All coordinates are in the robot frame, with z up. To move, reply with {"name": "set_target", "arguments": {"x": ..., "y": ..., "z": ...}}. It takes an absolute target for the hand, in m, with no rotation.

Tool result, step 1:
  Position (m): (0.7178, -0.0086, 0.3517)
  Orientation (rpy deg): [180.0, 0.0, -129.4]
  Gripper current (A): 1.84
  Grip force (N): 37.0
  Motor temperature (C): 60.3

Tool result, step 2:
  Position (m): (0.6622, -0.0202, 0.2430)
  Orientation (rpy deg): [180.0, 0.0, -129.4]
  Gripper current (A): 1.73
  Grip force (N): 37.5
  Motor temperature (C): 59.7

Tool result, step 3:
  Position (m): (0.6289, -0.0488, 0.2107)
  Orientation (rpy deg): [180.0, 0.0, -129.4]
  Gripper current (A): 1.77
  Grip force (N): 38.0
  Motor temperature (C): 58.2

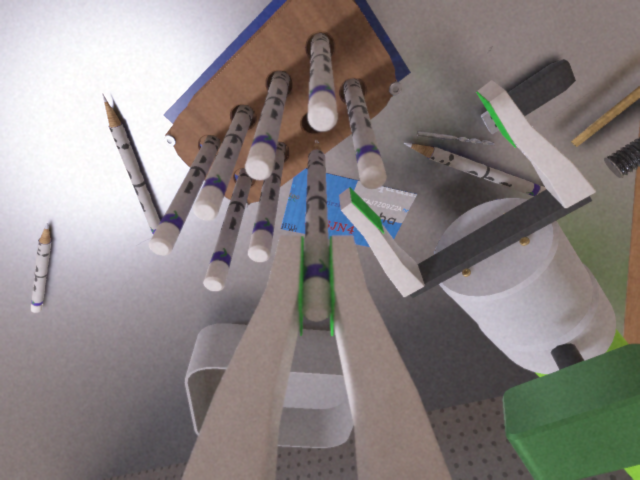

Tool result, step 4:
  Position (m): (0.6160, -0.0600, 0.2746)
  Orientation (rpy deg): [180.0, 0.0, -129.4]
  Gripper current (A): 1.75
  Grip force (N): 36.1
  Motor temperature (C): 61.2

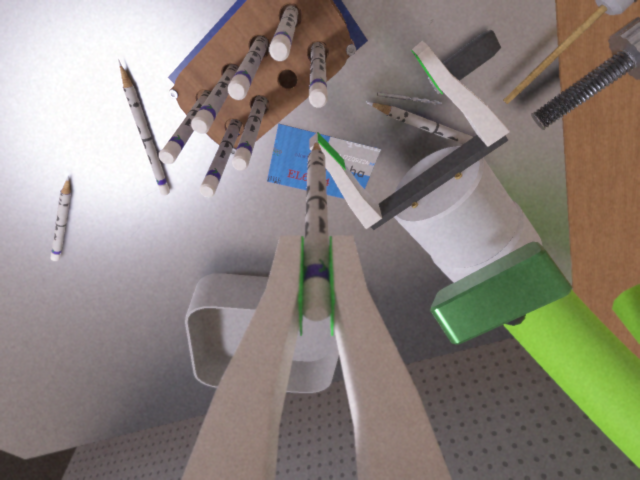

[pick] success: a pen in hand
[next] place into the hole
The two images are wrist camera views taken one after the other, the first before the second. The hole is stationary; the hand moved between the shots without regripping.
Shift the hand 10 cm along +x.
{"name": "set_target", "arguments": {"x": 0.7160, "y": -0.0600, "z": 0.2746}}
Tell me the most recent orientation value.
[180.0, 0.0, -129.4]
